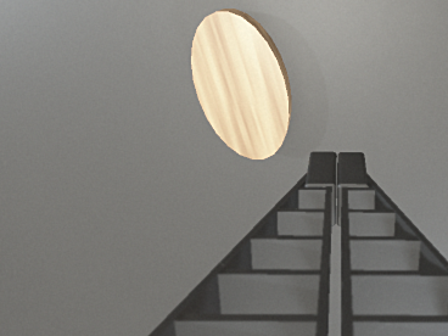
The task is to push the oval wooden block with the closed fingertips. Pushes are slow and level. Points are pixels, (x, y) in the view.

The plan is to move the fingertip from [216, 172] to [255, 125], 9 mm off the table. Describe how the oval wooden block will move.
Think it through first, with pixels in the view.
In the view, it goes mostly up.
The center of mass is at [243, 85].
The push's line passes right of the center of mass.
Pushing up, right of the center of mass, turns it counterclockwise.
Answer: It slides, and turns counterclockwise by about 25° (seen from above).
